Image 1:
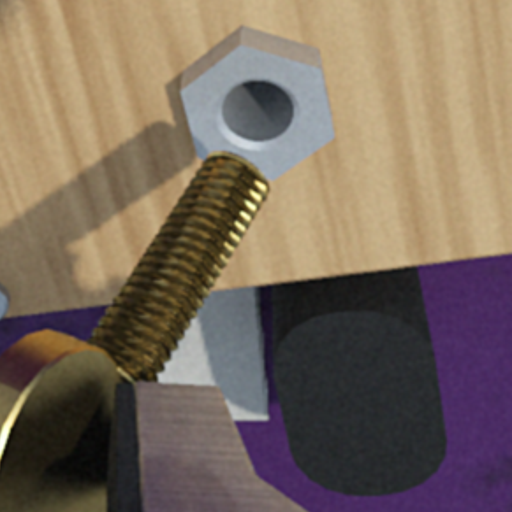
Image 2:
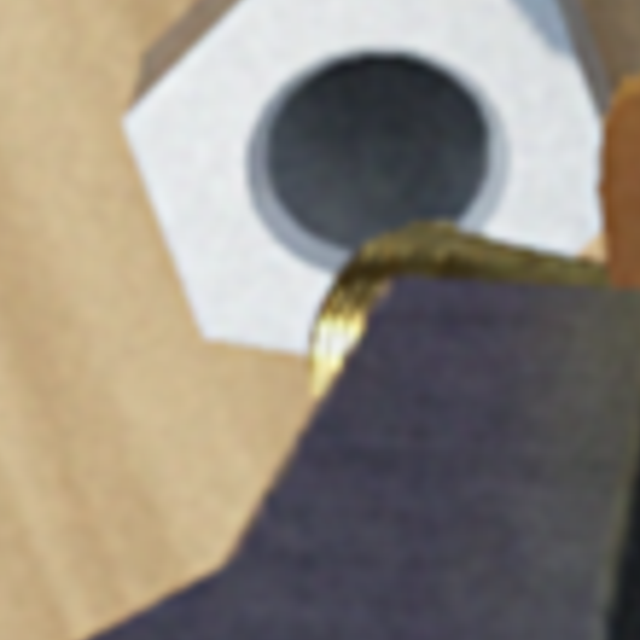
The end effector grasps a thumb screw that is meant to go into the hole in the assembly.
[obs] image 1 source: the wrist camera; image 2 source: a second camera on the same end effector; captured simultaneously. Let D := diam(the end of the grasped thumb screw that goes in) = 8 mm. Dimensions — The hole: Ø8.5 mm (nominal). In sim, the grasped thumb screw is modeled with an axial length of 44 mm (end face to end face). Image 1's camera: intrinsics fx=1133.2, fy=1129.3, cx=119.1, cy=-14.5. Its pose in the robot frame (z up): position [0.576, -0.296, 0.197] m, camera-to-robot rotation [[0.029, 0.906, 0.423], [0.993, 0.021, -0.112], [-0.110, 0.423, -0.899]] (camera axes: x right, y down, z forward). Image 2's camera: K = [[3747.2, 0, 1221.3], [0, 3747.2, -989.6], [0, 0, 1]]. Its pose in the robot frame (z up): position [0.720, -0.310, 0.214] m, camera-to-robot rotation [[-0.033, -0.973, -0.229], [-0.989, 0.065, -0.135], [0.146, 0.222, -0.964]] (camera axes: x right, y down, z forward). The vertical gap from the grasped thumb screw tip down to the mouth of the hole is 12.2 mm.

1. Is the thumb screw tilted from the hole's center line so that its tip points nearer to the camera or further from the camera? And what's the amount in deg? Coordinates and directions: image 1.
nearer, 23°
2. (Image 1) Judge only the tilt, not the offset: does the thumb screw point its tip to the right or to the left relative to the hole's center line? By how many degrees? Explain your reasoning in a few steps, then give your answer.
Tip at x=238, y=173
30 mm back along its center line: x=89, y=413
If it were straight, that would be at x=232, y=378
The difference has a component of 150.7 px to the left
At about 11.3 px/mm, that's 150.7 / 11.3 = 13.3 mm
Its back end leans asin(13.3 / 30) = 26° that way, so its tip points to the right
=> right, 26°
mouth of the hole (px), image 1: x=257, y=114
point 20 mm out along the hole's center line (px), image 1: x=257, y=218
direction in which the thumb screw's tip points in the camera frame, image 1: [0.52, -0.65, 0.55]
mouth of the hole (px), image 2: x=377, y=163
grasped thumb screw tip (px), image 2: x=412, y=340
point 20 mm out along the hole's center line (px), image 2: x=334, y=481
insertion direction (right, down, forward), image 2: [-0.15, -0.22, 0.96]
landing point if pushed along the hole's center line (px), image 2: x=432, y=158
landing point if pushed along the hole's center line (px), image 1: x=240, y=114
